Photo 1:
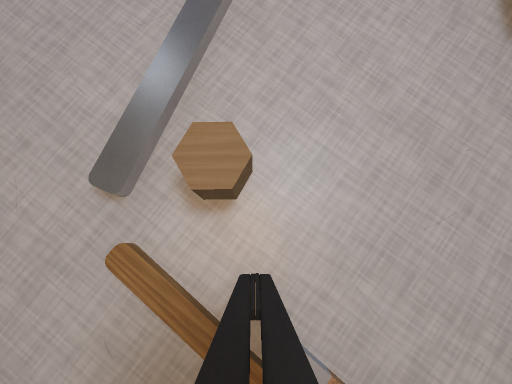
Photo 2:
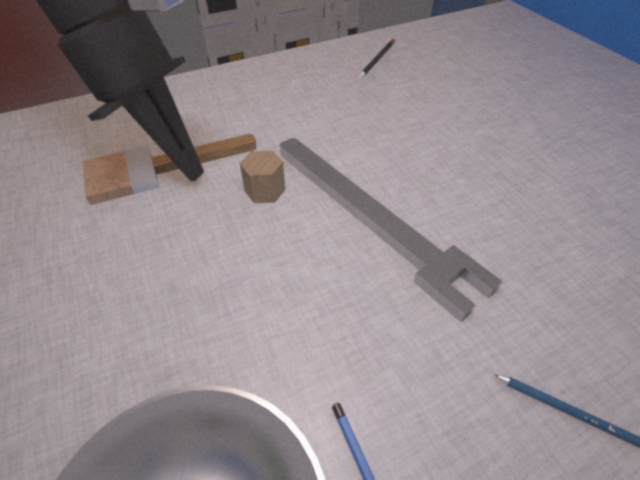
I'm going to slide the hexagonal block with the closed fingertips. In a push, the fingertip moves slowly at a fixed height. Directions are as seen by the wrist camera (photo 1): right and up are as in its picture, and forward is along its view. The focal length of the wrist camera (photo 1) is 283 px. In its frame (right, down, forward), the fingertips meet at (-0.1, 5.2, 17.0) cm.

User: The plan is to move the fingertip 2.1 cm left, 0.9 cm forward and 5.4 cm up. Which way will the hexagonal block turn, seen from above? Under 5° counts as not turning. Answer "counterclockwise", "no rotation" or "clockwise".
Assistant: no rotation

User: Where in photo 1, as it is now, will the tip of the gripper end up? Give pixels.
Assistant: (222, 188)
